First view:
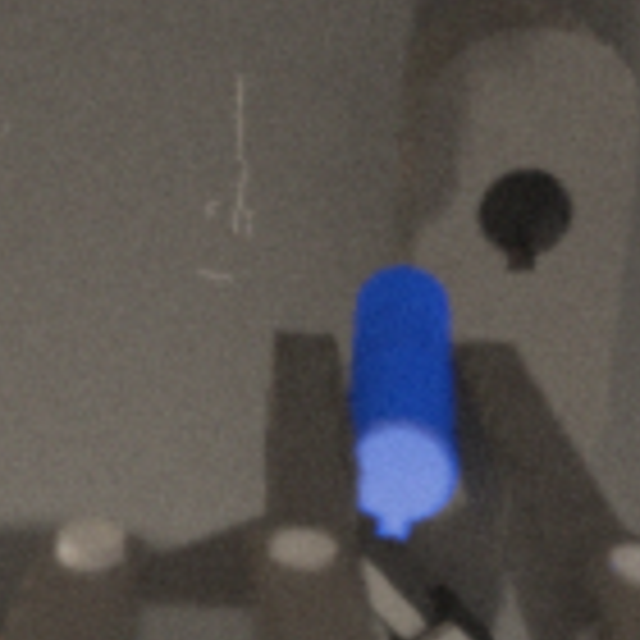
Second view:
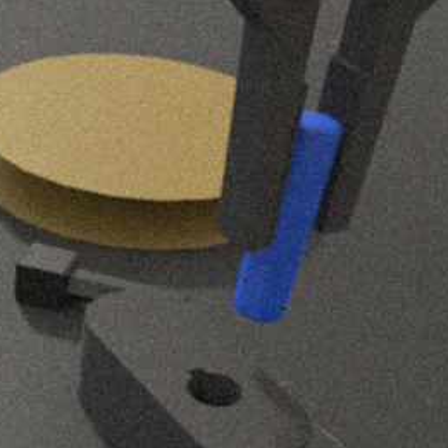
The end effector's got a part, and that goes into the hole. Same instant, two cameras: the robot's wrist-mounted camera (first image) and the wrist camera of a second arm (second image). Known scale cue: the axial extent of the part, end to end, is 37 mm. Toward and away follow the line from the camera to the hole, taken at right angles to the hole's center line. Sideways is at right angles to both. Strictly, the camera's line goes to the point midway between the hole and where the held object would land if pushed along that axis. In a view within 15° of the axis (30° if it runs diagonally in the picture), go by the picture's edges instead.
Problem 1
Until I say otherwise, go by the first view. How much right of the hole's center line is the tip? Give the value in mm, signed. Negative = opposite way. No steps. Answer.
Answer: -16.9

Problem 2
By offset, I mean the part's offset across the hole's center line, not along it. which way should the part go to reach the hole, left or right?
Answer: right

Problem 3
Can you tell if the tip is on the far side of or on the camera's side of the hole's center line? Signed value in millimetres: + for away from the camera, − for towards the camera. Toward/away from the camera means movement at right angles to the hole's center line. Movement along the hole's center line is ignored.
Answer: 0.7

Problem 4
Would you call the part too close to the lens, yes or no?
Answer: No

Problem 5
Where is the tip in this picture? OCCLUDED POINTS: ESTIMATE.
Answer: (402, 305)

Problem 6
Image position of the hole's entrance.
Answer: (525, 213)

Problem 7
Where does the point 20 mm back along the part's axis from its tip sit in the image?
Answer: (400, 387)

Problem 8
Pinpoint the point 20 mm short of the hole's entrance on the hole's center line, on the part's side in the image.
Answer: (563, 273)

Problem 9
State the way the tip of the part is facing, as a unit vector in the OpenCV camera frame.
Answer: [0.16, -0.35, 0.92]

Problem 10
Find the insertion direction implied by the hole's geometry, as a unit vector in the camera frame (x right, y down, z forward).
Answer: [0.03, -0.31, 0.95]

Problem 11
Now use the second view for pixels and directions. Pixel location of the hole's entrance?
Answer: (214, 389)

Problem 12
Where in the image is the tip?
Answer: (257, 311)

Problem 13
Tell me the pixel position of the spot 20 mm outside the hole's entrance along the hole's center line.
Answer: (233, 299)

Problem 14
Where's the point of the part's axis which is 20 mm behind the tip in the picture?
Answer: (286, 213)

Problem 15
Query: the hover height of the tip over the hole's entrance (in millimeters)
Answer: 8.5

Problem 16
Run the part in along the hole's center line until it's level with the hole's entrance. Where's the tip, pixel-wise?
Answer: (249, 347)

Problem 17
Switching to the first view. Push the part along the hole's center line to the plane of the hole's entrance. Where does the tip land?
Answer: (393, 279)

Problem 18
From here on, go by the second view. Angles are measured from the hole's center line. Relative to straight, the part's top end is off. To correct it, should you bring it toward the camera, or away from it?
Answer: toward

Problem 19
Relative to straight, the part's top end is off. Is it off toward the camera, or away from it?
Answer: away
